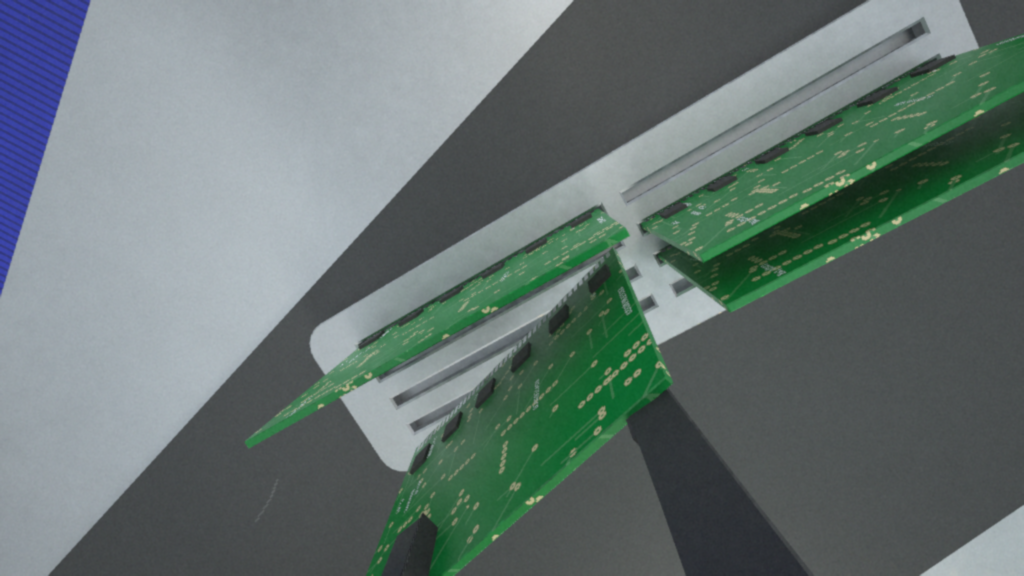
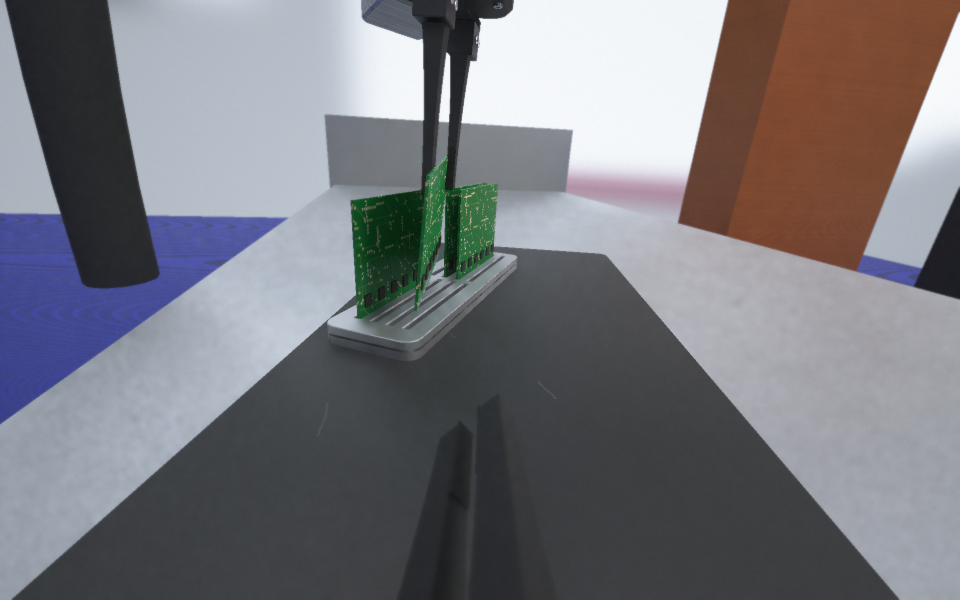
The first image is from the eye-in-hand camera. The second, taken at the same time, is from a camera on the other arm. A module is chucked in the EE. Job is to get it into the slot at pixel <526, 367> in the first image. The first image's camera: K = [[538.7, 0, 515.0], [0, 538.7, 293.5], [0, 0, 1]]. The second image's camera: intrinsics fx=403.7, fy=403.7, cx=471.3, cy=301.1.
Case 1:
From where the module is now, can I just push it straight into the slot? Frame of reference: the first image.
Not yet. Tilt the module's back end 2° left and 8° to the near side, pivoting on its leading end. Twist it 18° clockwise, as seen from its back end. Move the module 5.9 mm right and 6.6 mm to the far side. Then push it straight in.

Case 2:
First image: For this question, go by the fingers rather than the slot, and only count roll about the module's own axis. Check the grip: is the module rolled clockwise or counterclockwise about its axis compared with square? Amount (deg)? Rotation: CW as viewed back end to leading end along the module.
counterclockwise, 8°

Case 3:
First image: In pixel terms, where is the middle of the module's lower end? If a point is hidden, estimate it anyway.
[508, 357]

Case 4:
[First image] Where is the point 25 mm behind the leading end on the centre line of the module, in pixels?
[500, 404]

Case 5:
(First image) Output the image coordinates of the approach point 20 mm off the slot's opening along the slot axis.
[522, 392]

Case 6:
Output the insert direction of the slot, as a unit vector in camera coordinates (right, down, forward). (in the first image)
[0.08, -0.20, 0.98]

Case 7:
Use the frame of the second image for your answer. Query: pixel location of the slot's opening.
[440, 302]

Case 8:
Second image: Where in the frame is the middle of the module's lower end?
[427, 280]

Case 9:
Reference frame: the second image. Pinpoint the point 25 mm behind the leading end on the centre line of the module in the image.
[431, 241]

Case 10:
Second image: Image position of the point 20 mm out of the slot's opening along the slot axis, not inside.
[441, 271]

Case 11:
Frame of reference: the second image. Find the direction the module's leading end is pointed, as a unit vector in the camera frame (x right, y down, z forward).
[-0.14, 0.89, 0.44]

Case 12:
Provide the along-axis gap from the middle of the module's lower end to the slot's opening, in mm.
13.3 mm

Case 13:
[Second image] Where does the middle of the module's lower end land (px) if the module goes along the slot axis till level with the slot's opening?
[427, 300]

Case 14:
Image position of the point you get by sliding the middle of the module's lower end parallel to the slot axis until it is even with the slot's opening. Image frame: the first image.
[512, 343]
